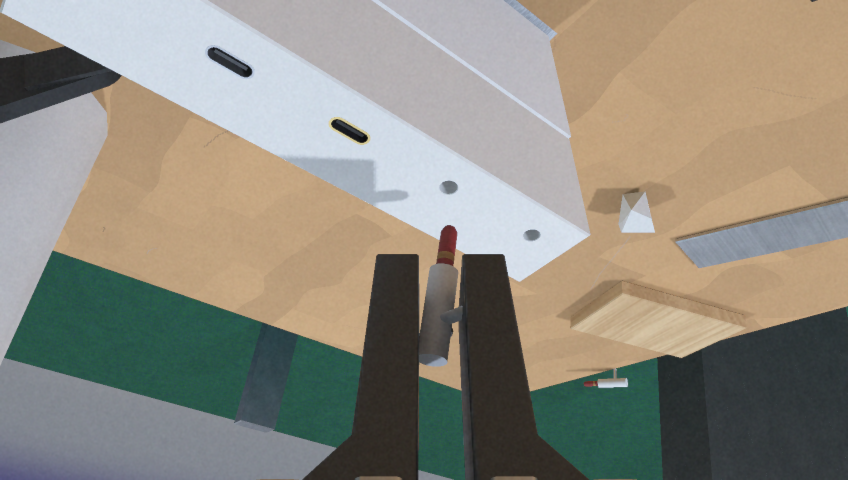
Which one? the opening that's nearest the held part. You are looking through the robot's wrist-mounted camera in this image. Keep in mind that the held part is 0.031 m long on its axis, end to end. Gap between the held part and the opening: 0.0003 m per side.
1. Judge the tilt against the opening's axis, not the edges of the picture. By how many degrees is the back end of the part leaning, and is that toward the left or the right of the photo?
8°, toward the left.
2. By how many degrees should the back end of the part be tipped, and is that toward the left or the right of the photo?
8°, toward the right.
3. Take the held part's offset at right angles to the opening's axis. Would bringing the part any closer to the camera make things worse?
No
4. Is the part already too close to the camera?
No
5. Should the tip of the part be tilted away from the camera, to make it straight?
Yes
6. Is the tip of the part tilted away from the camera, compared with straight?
No
